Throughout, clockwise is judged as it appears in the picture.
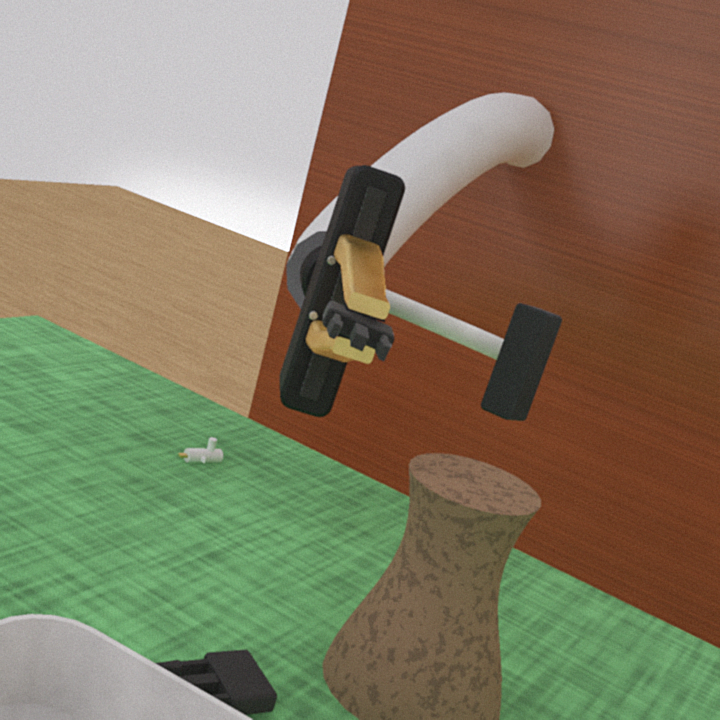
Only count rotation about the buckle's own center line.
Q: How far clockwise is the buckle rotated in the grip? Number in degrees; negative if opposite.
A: 6.2

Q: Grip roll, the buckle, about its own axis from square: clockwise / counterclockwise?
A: clockwise
